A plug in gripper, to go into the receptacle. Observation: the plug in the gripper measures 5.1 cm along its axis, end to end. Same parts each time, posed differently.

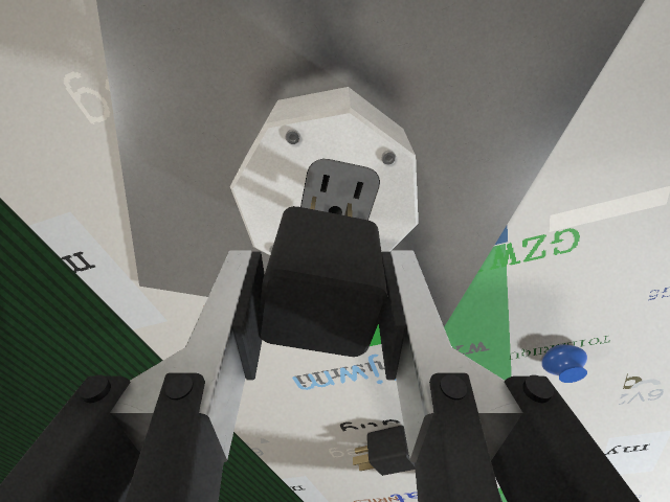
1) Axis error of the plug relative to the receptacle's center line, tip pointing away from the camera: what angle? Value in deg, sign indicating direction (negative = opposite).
2

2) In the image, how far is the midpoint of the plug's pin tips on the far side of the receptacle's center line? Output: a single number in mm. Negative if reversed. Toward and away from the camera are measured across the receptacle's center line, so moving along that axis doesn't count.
4.0

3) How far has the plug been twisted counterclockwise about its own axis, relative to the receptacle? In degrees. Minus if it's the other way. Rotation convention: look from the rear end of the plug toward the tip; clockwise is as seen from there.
1

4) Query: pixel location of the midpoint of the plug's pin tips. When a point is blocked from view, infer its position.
(327, 219)

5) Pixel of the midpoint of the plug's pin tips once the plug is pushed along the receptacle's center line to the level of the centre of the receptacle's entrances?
(328, 208)

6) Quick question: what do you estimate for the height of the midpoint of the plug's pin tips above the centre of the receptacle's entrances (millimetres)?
8.1

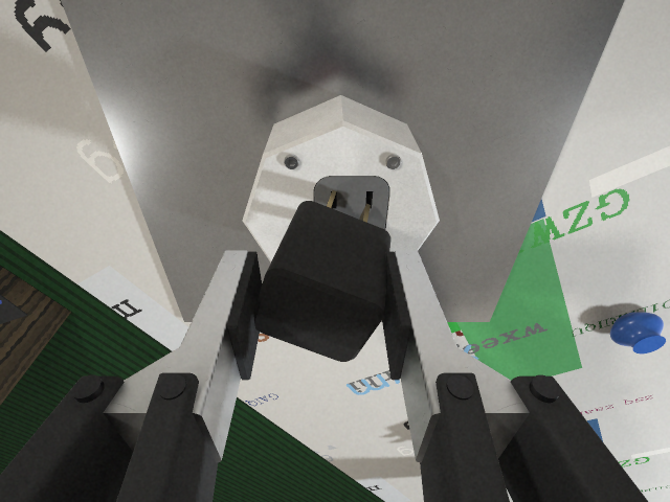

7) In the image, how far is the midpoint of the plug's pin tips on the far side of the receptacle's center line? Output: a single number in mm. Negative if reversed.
-0.4

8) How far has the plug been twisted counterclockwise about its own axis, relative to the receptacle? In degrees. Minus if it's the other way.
-19

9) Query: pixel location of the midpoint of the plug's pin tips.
(343, 215)

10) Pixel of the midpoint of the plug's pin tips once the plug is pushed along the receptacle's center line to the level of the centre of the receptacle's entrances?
(343, 212)

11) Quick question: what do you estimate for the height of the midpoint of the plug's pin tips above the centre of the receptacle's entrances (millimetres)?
2.1

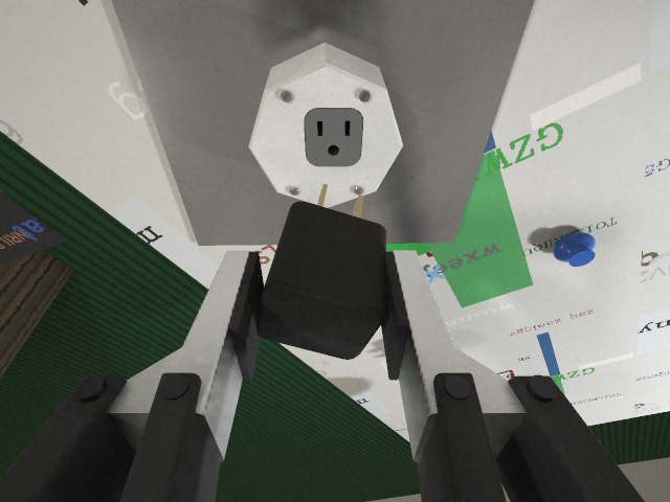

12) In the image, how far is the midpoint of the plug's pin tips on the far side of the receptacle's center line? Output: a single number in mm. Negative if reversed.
-1.7

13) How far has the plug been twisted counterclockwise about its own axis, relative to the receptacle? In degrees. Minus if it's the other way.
-16

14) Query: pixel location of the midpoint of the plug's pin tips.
(336, 207)

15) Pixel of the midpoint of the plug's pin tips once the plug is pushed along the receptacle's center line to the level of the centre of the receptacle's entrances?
(333, 135)

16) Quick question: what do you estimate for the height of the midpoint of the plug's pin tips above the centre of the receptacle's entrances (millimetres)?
55.1

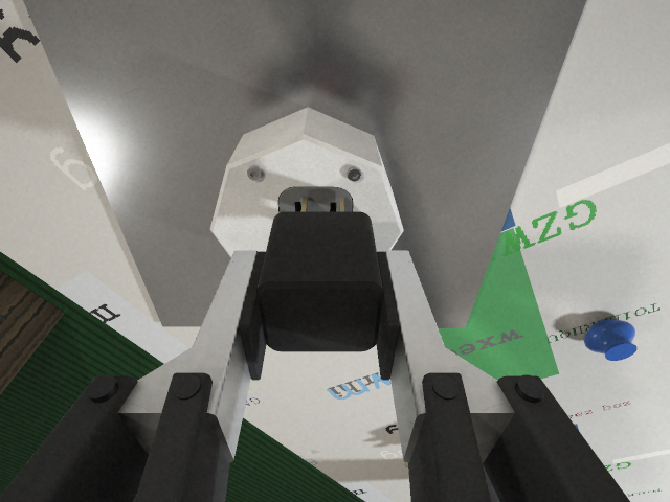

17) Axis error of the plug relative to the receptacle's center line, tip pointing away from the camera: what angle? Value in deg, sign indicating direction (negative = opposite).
0

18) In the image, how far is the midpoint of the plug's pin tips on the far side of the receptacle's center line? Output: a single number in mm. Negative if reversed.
-4.0

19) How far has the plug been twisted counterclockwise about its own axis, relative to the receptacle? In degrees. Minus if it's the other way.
1

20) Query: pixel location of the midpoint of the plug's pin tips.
(323, 215)

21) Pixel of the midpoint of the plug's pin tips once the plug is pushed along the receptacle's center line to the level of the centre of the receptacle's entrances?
(323, 213)

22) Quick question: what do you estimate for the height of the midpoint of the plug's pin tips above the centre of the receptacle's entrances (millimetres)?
1.3

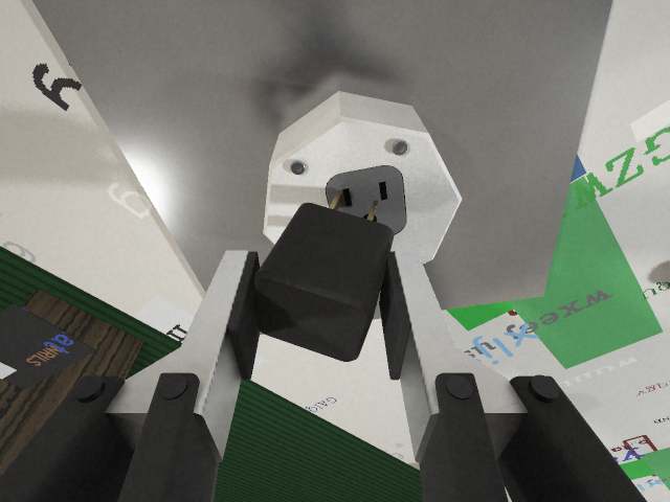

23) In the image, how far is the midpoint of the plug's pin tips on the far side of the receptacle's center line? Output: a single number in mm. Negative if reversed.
1.2

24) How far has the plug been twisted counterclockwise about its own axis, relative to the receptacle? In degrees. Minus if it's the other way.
-21

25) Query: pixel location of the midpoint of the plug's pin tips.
(354, 213)

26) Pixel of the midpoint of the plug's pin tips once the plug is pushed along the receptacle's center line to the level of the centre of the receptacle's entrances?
(353, 211)

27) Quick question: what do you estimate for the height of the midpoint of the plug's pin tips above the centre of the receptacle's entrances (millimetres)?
1.8

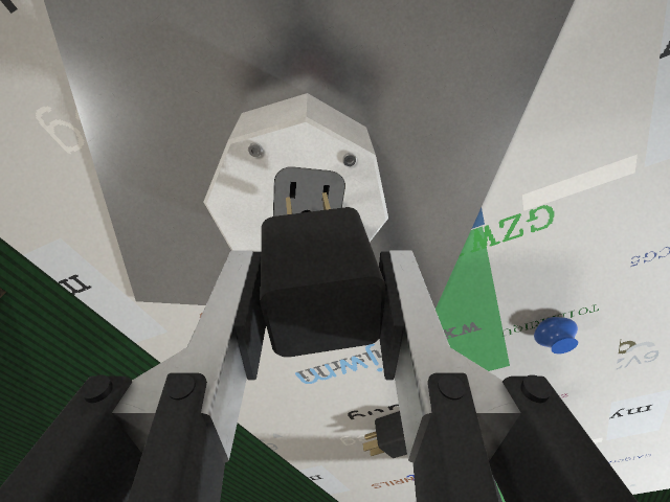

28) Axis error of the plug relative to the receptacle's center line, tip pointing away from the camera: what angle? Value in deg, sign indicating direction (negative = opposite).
0

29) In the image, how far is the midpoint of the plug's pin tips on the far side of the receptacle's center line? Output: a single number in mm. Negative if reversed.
-2.6

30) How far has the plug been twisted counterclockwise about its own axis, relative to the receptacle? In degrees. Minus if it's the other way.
11

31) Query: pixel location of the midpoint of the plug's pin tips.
(308, 214)

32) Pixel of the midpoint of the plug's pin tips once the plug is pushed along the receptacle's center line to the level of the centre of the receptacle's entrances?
(308, 197)

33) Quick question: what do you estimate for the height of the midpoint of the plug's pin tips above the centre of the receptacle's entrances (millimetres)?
12.2

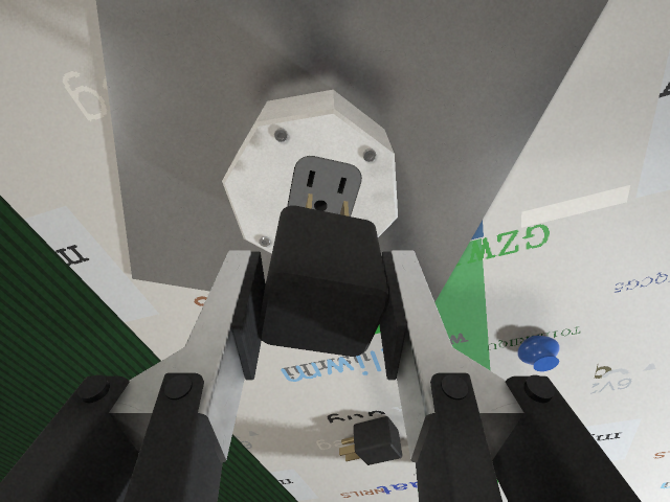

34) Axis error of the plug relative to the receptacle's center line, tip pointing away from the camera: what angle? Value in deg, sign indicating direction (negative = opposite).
0

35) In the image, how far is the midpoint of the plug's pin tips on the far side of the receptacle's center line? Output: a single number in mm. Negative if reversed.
-0.1

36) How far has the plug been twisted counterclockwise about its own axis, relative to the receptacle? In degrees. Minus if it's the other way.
0

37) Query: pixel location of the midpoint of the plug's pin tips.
(323, 216)

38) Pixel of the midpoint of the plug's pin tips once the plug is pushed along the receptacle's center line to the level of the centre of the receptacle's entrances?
(323, 193)

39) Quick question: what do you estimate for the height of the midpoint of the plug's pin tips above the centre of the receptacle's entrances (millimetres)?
18.3
